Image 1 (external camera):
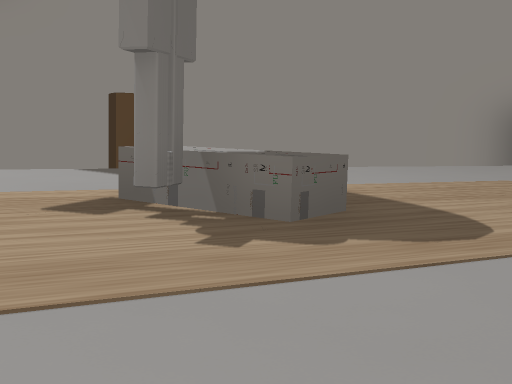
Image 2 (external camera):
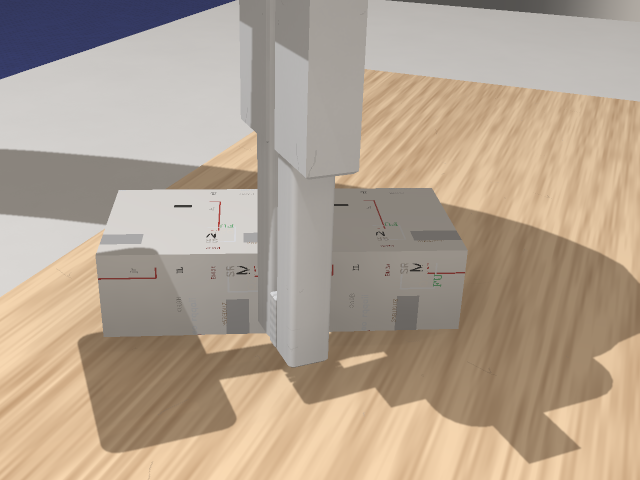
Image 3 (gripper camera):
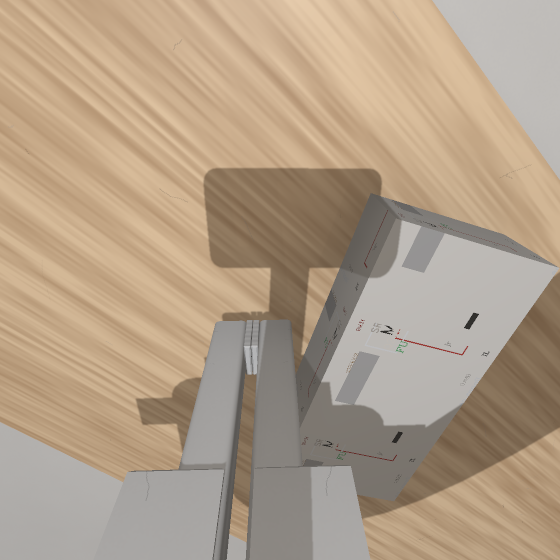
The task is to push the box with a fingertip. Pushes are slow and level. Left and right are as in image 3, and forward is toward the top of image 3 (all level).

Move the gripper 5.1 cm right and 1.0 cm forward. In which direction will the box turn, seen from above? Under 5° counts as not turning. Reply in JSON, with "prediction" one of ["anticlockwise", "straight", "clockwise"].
{"prediction": "clockwise"}

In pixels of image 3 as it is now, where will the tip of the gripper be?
[384, 310]

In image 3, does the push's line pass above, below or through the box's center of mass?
Above it

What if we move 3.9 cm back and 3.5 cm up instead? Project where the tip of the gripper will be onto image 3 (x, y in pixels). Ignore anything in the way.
[252, 477]

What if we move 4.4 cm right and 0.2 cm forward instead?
[365, 327]

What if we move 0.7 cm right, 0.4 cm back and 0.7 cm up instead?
[271, 351]

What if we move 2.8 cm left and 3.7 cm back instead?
[194, 401]

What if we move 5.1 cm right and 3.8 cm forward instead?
[393, 243]

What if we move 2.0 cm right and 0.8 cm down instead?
[303, 321]
